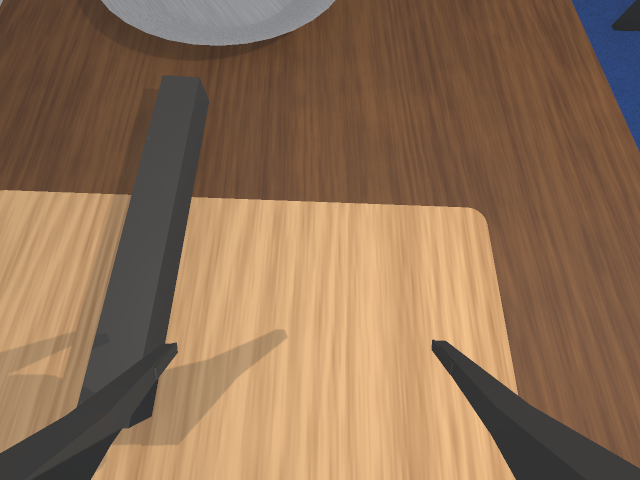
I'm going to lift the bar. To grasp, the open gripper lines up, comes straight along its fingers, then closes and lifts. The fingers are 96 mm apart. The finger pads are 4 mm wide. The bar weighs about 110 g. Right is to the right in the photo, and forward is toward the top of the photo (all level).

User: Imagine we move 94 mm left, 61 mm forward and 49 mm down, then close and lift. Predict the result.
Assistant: It's held firmly, and lifts cleanly.

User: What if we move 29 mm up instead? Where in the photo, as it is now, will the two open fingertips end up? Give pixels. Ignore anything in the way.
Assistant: (131, 351) and (473, 347)

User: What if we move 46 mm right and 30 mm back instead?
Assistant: (299, 441) and (568, 434)
